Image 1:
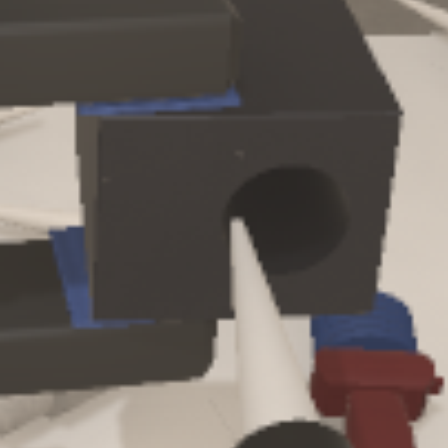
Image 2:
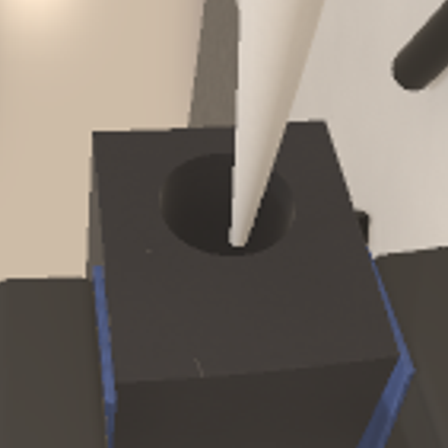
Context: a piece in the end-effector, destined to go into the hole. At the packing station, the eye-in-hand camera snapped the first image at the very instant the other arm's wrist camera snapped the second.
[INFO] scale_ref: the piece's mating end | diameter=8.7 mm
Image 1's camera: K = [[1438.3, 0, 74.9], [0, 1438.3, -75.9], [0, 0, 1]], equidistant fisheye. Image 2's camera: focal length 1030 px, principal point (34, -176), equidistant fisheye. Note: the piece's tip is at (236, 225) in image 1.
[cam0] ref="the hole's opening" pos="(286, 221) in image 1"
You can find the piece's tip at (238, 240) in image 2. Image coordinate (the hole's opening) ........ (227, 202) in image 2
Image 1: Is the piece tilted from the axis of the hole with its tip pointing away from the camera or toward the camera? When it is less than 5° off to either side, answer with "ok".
ok
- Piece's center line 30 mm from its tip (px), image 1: (270, 384)
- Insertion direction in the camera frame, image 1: [-0.05, -0.36, 0.93]
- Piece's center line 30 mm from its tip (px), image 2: (275, 36)
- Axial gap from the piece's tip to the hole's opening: 0.0 cm
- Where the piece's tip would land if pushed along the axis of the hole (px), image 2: (237, 243)
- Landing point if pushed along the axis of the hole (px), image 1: (236, 224)
